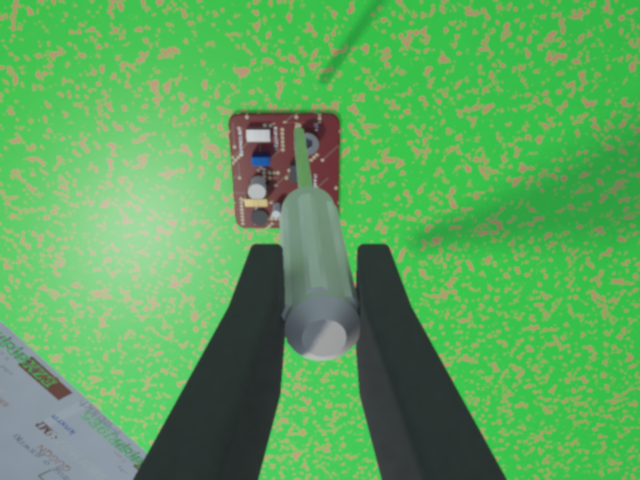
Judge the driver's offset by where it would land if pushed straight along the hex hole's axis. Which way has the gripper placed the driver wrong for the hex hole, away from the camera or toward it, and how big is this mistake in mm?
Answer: Toward the camera, 9.4 mm.

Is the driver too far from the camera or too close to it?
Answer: Too close to the camera, by 9.4 mm.

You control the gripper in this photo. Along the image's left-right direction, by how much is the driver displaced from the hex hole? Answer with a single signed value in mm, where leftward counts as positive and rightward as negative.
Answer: +3.3 mm

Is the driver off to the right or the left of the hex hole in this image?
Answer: The left

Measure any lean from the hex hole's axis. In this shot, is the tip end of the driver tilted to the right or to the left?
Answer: It's tilted to the left.

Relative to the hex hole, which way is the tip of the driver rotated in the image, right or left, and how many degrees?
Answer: Left, 3.3 degrees

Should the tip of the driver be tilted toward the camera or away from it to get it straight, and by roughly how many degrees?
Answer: Toward the camera, 5.5°

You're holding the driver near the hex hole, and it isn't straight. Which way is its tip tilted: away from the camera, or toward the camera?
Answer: away
